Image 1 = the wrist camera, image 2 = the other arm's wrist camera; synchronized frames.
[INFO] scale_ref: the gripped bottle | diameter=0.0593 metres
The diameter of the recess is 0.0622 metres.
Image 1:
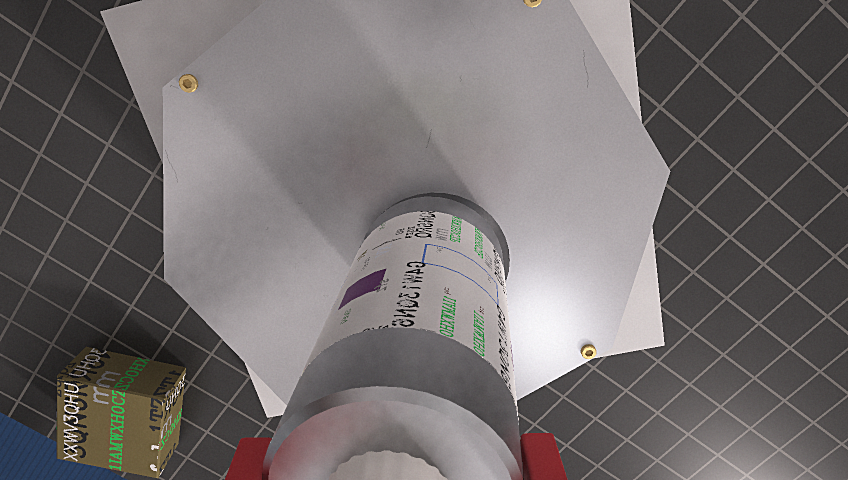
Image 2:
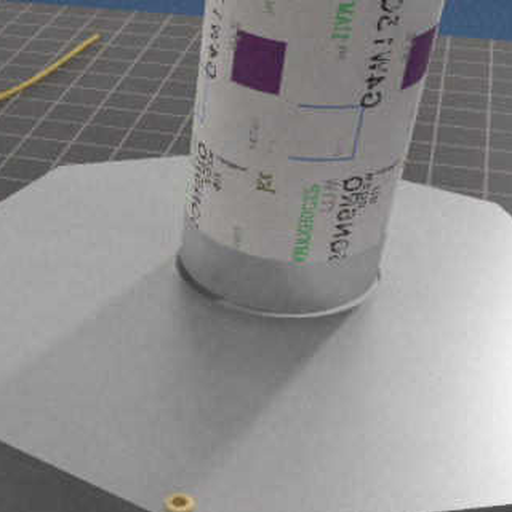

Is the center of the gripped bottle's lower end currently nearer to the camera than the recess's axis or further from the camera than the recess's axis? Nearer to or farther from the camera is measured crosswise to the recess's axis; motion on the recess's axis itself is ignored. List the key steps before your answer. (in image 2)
Image 2: leading end at [276, 262], recess at [276, 263]
Image 1: leading end at [431, 262], recess at [435, 263]
Let g be the gap along the axis, d the offset away from image 2's camera, and s the offset to the right in image 2
s ≈ 0.0 mm
In image 2 it looks 0.6 mm out along the axis: 0.87 g + 0.49 d = 0.6
In image 1 it looks -1.6 mm across the axis (right is positive): 0.86 d - 0.51 s = -1.6
Solving: g = 1.7 mm, d = -1.9 mm
Answer: Nearer

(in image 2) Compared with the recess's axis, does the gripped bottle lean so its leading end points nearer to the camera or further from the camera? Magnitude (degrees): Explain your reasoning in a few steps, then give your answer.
If it were straight, the gripped bottle would be seen about 61° from end-on
It's seen about 58° from end-on
Its tail end leans 61 - 58 = 3° nearer to the camera, so its leading end points further from the camera
Answer: 3 deg further

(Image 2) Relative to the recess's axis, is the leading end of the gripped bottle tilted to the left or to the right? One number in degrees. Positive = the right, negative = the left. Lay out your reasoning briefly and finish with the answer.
Leading end at [276, 262]
50 mm back along its center line: [302, 111]
If it were straight, that would be at [297, 107]
The difference has a component of 5.0 px to the right
At about 3.68 px/mm, that's 5.0 / 3.68 = 1.4 mm
Its tail end leans asin(1.4 / 50) = 2° that way, so its leading end points to the left
Answer: -2
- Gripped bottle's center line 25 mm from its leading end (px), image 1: [426, 290]
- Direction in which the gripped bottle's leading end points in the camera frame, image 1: [0.08, -0.38, 0.92]
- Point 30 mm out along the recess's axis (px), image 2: [288, 175]
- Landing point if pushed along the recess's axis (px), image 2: [275, 266]
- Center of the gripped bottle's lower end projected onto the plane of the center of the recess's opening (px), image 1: [431, 261]
